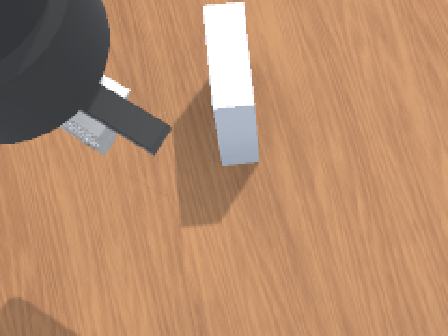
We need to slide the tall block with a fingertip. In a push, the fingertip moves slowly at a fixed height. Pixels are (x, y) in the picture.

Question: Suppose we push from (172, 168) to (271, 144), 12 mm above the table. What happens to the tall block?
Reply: It slides, and turns counterclockwise by about 45° (seen from above).
